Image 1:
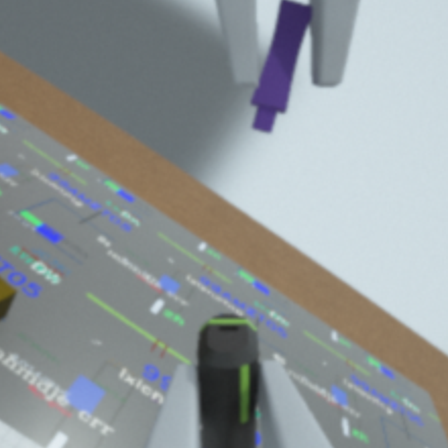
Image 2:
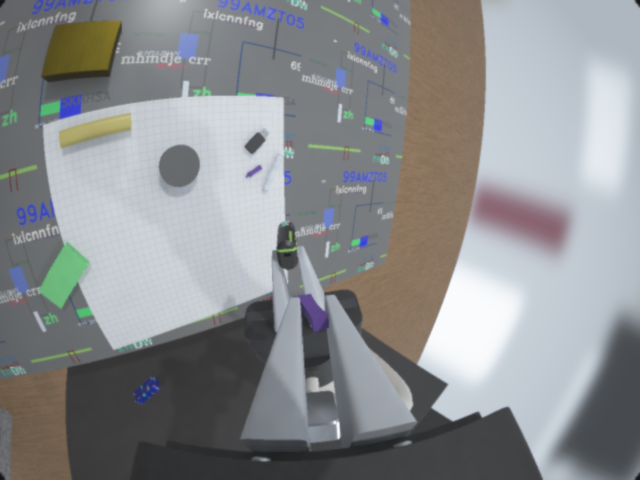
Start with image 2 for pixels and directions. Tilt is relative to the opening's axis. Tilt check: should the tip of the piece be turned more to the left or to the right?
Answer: right
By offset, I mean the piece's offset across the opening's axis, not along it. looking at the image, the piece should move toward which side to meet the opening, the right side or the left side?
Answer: the left side
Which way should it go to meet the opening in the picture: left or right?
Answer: Left
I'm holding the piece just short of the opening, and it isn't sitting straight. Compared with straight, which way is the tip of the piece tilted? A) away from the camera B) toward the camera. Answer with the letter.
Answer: A
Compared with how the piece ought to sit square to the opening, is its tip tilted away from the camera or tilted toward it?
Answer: Away from the camera
